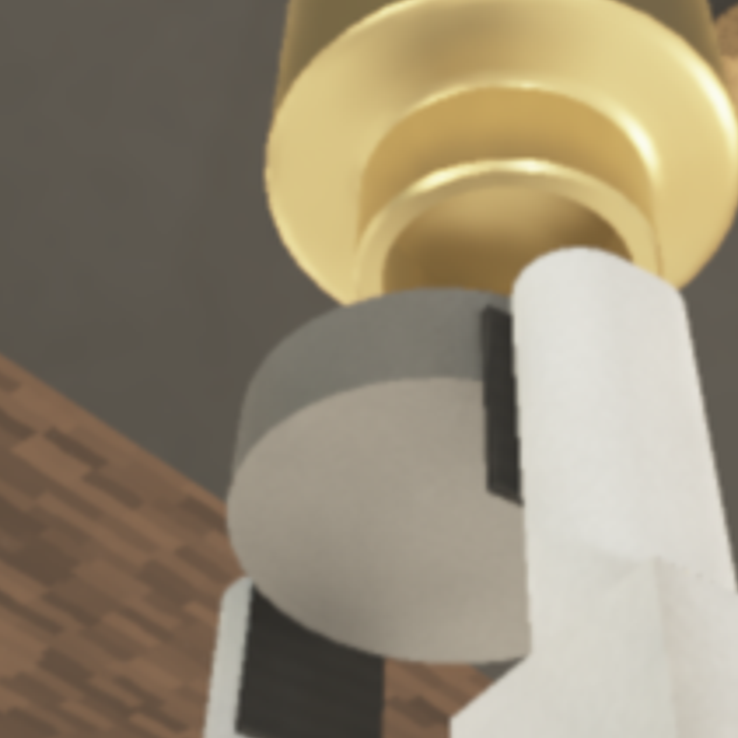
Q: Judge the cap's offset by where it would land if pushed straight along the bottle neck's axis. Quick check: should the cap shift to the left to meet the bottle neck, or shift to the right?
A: It should shift to the right.
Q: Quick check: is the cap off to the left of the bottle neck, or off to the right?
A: It's off to the left.
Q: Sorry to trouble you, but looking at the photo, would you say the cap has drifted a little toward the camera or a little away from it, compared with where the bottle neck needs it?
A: toward
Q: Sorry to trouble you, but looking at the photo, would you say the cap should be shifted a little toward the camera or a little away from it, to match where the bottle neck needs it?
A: away
